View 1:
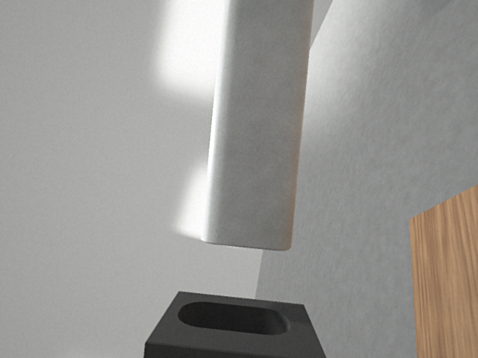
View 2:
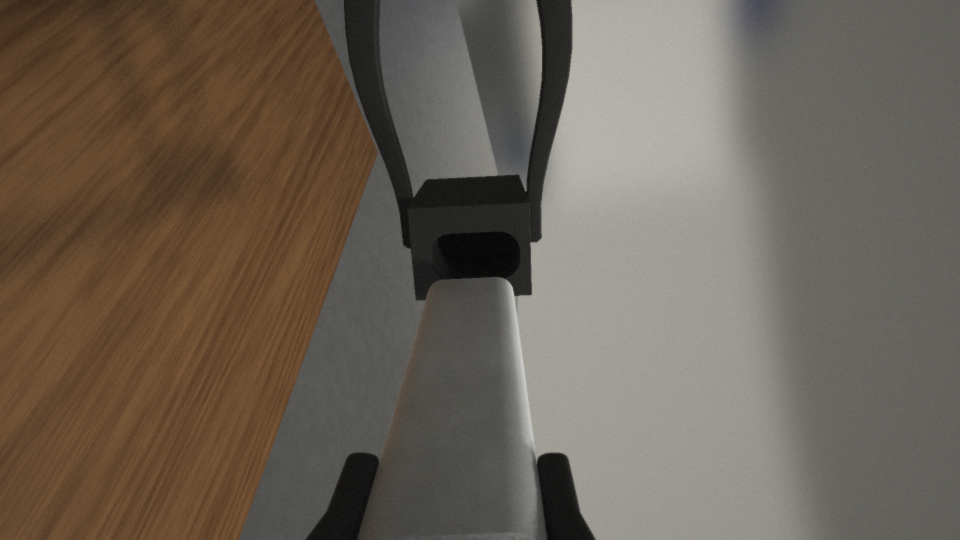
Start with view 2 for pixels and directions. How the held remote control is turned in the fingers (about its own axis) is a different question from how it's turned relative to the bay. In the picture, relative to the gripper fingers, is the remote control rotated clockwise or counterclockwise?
It's rotated counterclockwise.
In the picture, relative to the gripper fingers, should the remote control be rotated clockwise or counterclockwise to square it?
It should be rotated clockwise.
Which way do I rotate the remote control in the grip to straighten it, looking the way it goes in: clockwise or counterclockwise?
clockwise
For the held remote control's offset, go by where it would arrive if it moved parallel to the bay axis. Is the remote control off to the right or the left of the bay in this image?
The left
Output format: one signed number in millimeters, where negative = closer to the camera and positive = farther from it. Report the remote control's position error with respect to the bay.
10.0
